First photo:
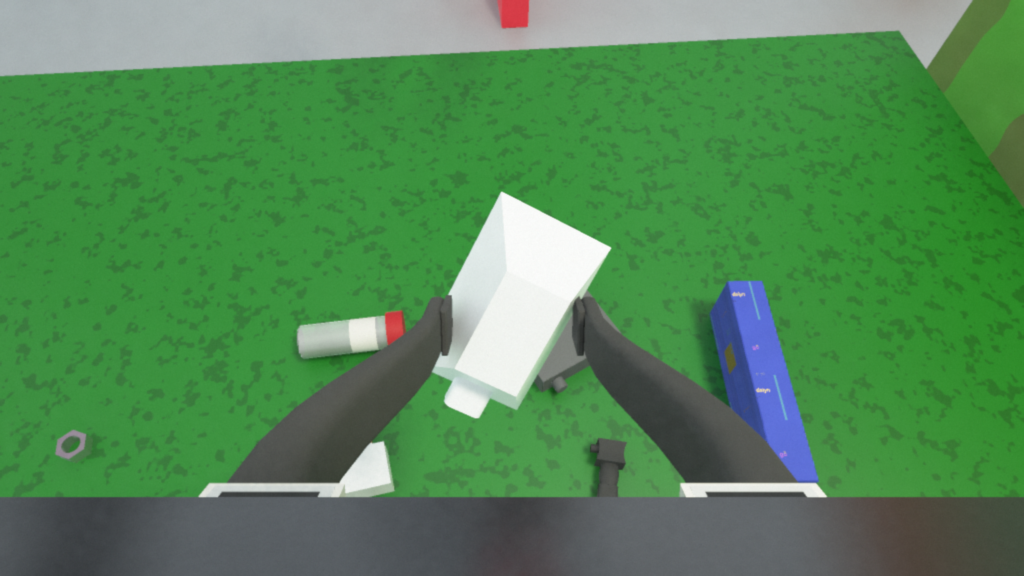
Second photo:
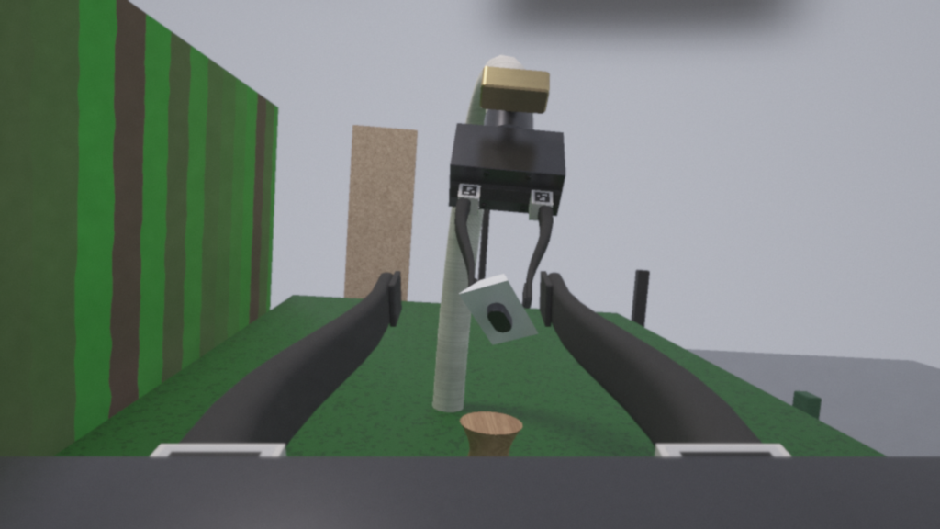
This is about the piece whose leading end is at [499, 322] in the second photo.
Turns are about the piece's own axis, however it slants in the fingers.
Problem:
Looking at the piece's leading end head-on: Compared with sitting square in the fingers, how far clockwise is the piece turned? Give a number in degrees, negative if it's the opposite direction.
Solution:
-28

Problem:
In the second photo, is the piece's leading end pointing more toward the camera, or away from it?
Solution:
Toward

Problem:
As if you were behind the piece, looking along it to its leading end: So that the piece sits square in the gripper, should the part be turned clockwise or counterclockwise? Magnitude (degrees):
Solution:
Counterclockwise, 28°

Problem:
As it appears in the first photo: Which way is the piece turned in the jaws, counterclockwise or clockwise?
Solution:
Clockwise

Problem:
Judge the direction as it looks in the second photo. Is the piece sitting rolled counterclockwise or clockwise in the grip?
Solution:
Counterclockwise
